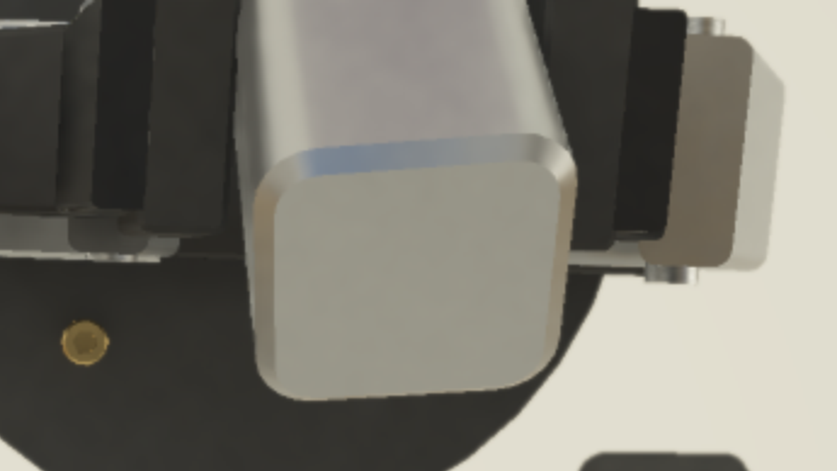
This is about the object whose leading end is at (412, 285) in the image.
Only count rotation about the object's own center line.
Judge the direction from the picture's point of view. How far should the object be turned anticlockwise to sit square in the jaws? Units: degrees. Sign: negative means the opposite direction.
-8
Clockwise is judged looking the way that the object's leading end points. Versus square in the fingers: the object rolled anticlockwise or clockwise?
Clockwise
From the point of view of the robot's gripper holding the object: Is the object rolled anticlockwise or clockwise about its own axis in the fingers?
Clockwise
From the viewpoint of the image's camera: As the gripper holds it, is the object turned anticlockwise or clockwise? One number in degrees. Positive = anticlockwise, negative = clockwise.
8
